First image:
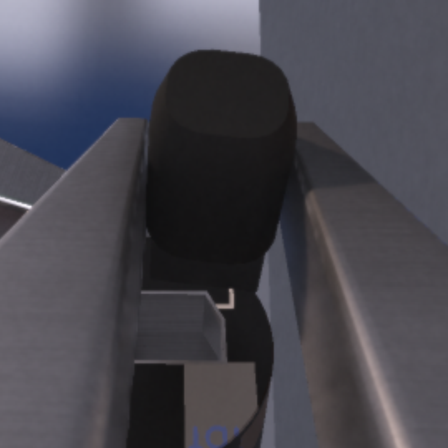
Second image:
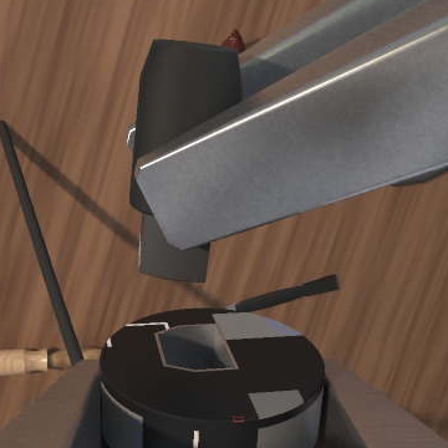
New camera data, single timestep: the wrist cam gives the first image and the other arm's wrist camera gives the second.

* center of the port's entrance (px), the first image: [170, 326]
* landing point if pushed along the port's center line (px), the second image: [168, 334]
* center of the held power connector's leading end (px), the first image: [206, 252]
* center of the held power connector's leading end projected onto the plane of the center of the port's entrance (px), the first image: [202, 305]
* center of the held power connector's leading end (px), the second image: [170, 264]
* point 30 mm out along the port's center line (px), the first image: [173, 205]
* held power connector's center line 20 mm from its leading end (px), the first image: [216, 175]

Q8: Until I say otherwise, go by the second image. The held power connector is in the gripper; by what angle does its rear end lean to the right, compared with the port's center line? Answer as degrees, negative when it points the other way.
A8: 5

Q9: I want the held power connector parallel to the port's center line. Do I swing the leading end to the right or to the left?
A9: right

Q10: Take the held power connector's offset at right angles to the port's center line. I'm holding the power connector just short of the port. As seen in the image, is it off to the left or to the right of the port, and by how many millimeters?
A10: To the left, 4.6 mm

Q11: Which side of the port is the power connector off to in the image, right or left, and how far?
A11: Left, 4.6 mm
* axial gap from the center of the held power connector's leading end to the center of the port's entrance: 14.2 mm
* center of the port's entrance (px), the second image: [193, 347]

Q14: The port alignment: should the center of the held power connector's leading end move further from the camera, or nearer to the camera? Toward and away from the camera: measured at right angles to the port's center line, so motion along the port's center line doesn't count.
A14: nearer

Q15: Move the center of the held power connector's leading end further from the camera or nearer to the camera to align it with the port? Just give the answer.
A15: nearer

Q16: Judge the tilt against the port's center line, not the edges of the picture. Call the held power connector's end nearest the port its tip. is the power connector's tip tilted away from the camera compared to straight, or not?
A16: no

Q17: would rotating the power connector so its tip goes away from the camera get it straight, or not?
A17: yes
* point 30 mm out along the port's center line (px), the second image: [199, 186]
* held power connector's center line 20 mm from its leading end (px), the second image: [182, 154]

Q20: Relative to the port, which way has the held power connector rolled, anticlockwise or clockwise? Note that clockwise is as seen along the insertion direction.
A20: clockwise

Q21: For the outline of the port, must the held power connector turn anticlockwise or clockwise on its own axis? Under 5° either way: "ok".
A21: anticlockwise
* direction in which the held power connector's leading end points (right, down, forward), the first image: [-0.04, 0.70, 0.71]

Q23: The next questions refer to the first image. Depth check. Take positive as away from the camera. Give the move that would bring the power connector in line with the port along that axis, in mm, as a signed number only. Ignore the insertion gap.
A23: -4.0

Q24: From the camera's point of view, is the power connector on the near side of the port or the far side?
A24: The far side.
